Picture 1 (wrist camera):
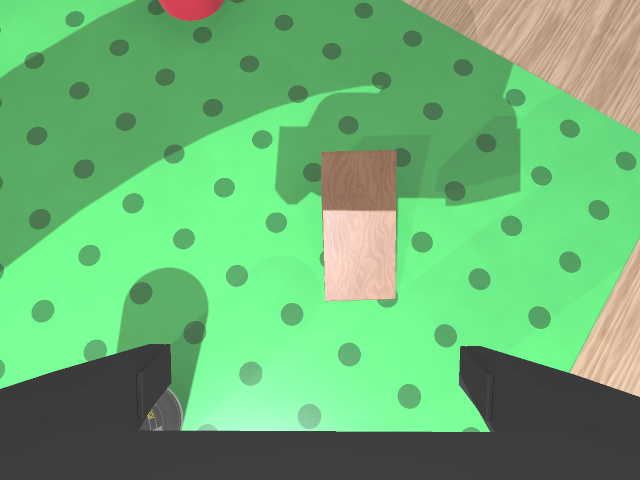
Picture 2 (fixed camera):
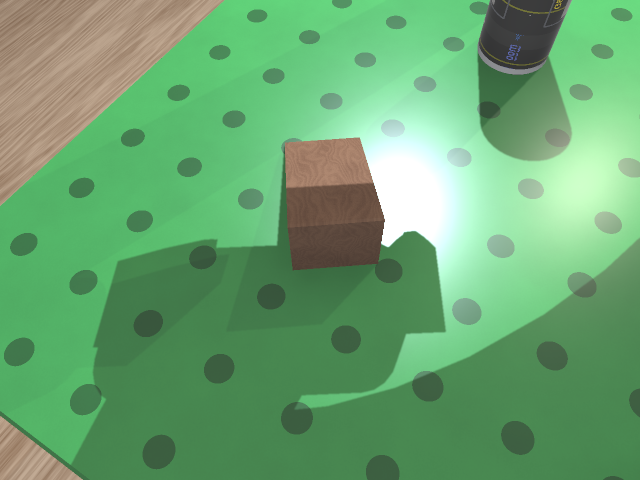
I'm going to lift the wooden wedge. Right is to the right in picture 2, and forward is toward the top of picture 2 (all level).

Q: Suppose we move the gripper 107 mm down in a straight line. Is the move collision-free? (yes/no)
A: yes
